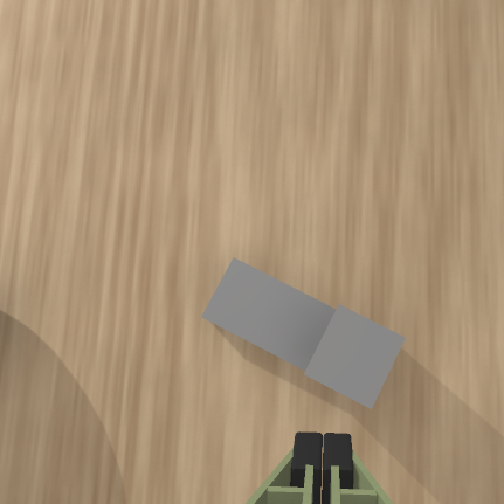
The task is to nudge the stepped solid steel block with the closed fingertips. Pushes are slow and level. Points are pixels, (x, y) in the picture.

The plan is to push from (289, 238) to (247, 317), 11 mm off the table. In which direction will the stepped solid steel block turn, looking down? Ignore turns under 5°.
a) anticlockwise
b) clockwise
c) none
a
